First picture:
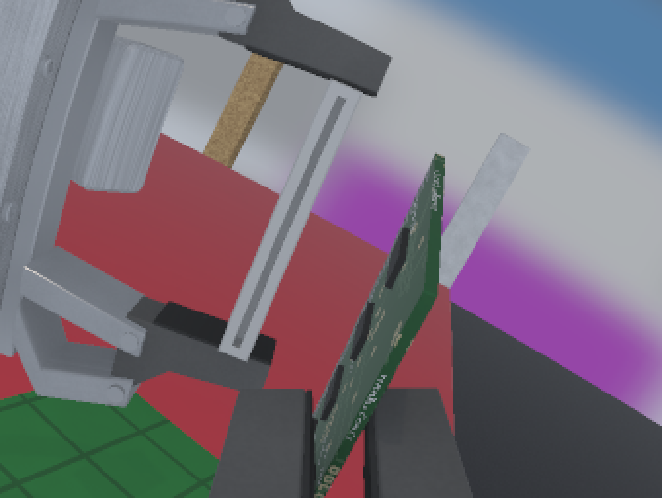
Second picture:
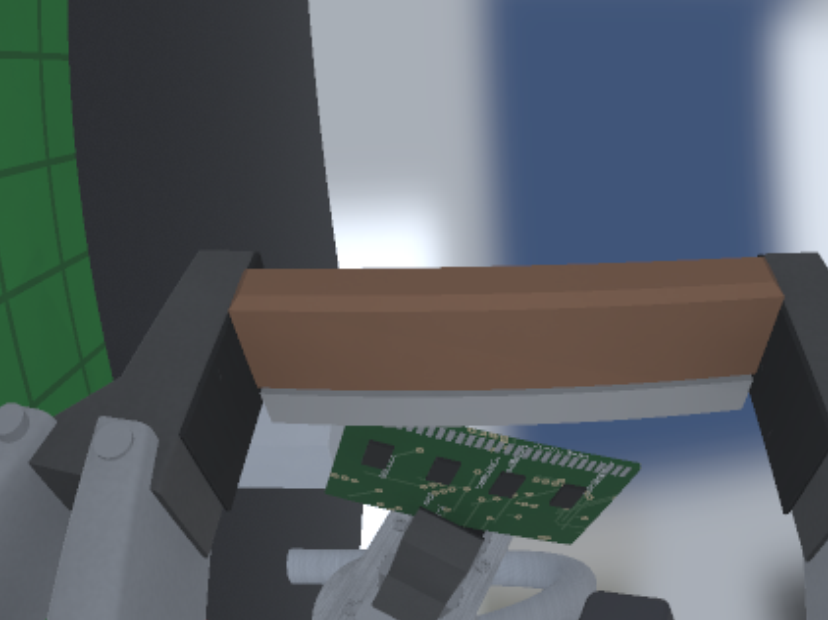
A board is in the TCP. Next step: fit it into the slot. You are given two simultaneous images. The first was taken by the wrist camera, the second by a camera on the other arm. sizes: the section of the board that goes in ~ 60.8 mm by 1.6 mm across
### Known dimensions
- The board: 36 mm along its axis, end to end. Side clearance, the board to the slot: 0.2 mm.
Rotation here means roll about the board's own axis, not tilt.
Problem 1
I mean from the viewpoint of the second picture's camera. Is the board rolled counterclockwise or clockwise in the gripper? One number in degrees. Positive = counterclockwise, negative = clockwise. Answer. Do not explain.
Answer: +19.4
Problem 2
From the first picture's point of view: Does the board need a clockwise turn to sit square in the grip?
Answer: No
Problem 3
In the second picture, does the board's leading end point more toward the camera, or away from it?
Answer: Toward
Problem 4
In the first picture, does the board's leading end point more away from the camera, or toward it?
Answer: Away
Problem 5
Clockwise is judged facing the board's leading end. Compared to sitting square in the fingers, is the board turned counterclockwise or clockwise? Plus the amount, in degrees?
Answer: Counterclockwise, 19.4°
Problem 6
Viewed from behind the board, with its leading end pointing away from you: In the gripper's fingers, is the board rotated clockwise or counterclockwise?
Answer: Clockwise
